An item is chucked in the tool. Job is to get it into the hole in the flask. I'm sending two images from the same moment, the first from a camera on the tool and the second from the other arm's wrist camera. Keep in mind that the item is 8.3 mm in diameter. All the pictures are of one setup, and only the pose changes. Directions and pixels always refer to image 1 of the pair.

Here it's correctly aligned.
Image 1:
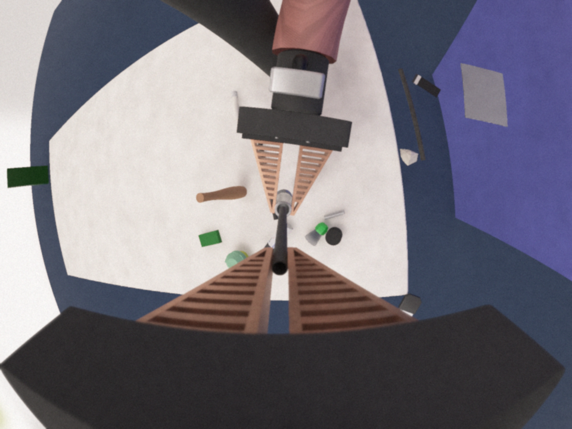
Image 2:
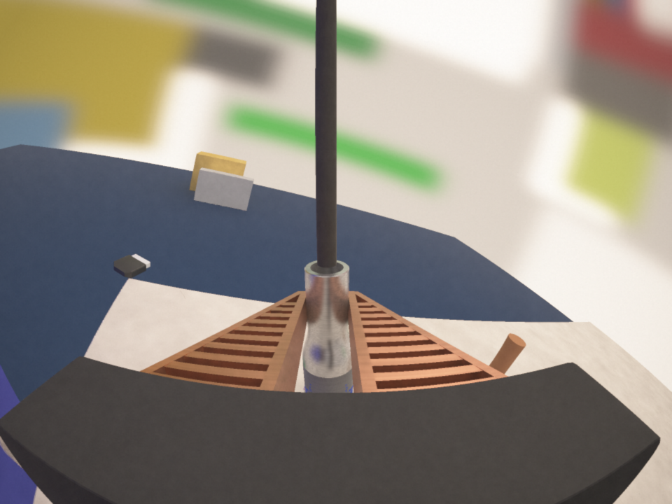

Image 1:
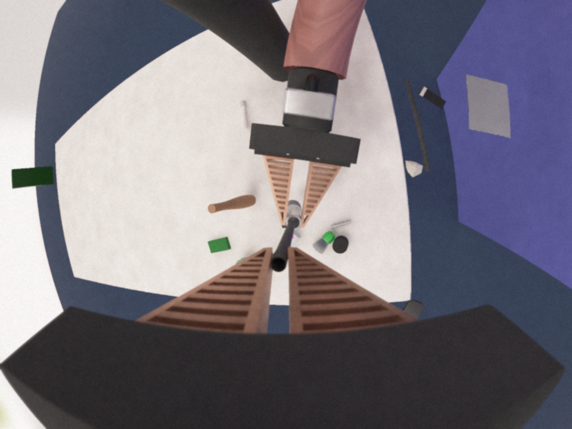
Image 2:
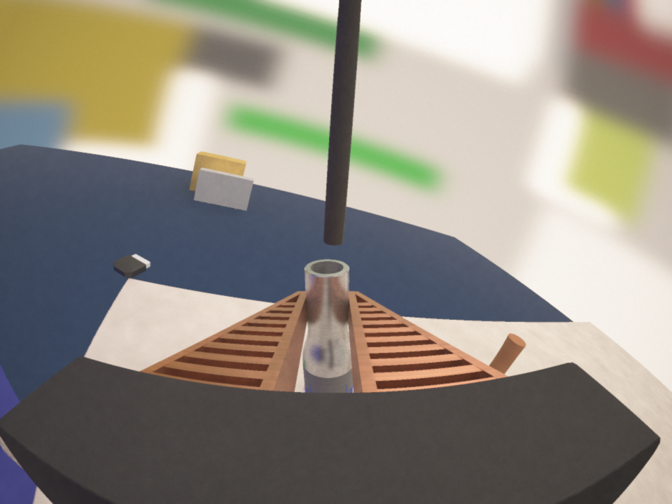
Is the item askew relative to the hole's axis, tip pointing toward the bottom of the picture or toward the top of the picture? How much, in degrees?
7 degrees down

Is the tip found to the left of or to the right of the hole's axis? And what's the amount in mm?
2.6 mm left

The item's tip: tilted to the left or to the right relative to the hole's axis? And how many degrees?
3 degrees right

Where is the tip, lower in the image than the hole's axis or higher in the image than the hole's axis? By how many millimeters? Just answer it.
1.4 mm higher

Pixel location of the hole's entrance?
[293, 222]

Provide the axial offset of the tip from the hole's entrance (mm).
12.0
